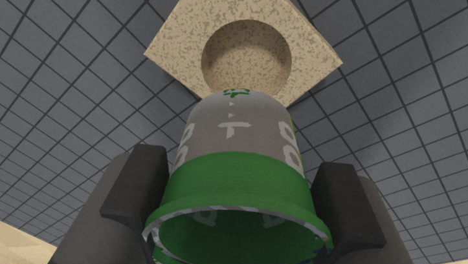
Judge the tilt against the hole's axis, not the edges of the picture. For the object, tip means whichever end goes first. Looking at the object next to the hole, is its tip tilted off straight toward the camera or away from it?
Its tip is tilted off toward the camera.

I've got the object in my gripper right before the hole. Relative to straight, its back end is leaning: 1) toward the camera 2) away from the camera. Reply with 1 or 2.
2

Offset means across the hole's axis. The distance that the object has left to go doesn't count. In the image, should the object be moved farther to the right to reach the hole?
Yes

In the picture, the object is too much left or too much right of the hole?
Too much left

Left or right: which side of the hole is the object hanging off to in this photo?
left

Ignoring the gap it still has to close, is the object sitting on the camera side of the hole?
No
